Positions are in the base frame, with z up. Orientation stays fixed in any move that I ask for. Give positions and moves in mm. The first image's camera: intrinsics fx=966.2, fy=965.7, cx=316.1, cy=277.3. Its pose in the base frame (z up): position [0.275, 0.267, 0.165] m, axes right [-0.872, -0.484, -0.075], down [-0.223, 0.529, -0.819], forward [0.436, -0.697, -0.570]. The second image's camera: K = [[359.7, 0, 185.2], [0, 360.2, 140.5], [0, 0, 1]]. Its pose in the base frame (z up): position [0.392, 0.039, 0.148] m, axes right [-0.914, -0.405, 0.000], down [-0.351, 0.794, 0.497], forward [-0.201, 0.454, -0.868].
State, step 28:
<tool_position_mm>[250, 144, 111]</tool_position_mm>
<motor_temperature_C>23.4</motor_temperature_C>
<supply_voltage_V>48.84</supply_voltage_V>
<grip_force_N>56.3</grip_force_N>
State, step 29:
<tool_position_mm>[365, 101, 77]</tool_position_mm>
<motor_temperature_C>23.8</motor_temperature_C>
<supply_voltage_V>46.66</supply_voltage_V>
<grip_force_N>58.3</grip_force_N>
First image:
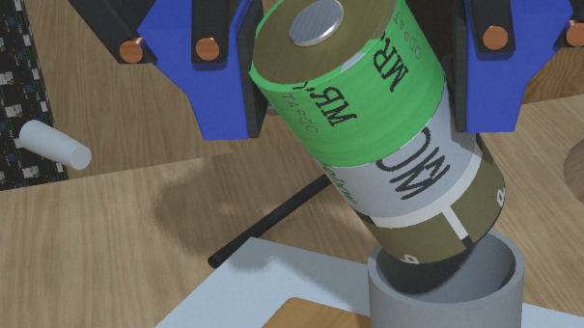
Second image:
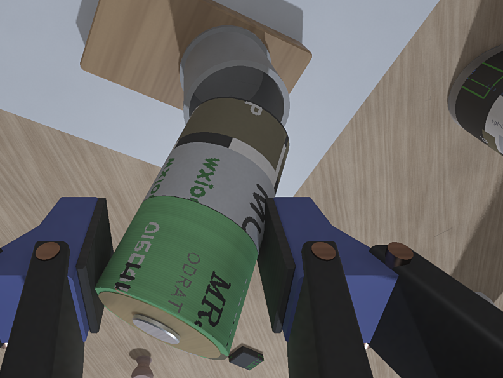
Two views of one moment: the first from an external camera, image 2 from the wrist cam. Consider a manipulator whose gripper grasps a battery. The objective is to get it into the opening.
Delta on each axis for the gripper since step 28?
[115, -43, -34]
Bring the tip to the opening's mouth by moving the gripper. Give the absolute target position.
[364, 100, 61]
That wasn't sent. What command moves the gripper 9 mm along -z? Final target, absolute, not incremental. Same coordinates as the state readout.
[365, 101, 68]
